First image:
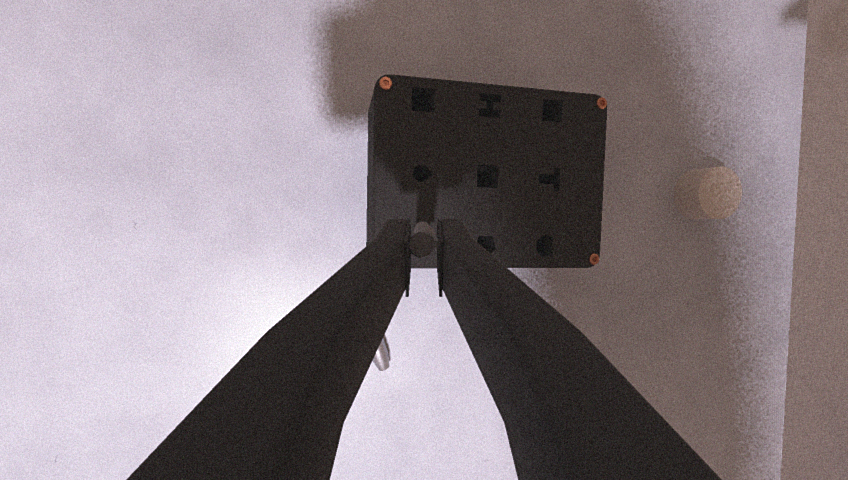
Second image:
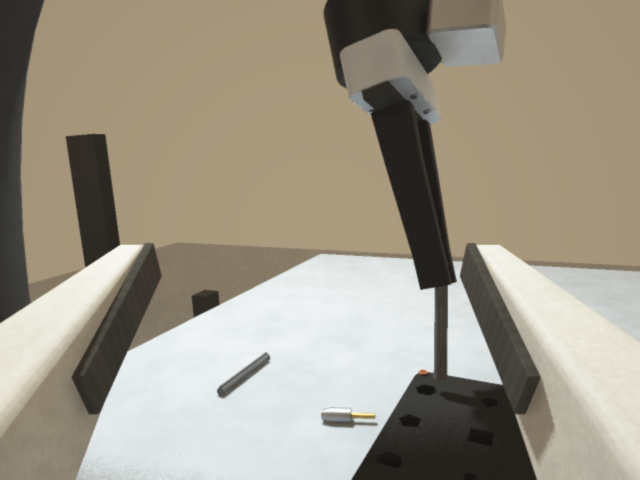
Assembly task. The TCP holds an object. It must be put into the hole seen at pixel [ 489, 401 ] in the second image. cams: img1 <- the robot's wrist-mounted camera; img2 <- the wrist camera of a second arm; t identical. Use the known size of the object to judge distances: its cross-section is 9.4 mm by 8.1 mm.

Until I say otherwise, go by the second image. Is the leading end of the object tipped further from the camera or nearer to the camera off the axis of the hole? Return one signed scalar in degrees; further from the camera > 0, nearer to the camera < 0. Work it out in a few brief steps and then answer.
If it were straight, the object would be seen about 63° from end-on
It's seen about 74° from end-on
Its rear end leans 74 - 63 = 11° further from the camera, so its leading end points nearer to the camera
Final answer: -11
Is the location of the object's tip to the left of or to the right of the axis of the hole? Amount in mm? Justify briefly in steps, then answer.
Leading end at (440, 378), hole at (489, 401)
Gap along the axis ≈ 9.2 mm
Pushed straight in, it lands at (440, 392)
Its miss has a component of 49.8 px to the left
Scale that way ≈ 1.73 px/mm
Offset = 49.8 / 1.73 = 28.8 mm
Final answer: left, 28.8 mm
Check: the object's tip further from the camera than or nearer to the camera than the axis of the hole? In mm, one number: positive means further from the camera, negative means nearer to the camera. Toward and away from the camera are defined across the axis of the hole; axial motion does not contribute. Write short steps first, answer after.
The second image: leading end at (440, 378), hole at (489, 401)
The first image: leading end at (422, 229), hole at (421, 173)
Let g be the gap along the axis, d the offset away from the second image's camera, and s the offset to the right in the second image
s ≈ -28.7 mm
In the second image it looks 9.9 mm out along the axis: 0.87 g + 0.49 d + 0.03 s = 9.9
In the first image it looks -12.4 mm out along the axis: 0.22 g - 0.92 d + 0.33 s = -12.4
Solving: g = 9.3 mm, d = 5.4 mm
Final answer: 5.4
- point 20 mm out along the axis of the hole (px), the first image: (429, 168)
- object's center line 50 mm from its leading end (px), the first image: (422, 238)
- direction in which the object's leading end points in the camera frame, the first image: [0.00, -0.09, 1.00]
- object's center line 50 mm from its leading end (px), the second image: (441, 297)
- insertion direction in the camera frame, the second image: [0.05, 0.98, 0.19]
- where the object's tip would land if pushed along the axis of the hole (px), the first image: (419, 228)
